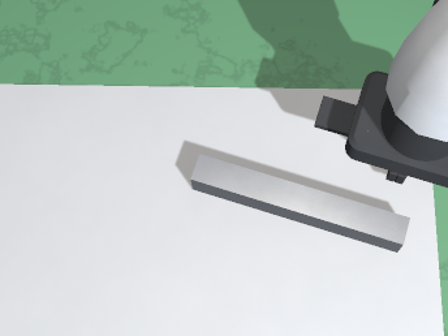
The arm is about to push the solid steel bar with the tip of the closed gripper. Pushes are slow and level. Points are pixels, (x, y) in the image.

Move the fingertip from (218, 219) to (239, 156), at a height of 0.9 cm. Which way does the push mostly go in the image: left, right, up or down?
up

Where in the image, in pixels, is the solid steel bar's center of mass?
(298, 203)

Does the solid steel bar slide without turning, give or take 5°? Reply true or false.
false
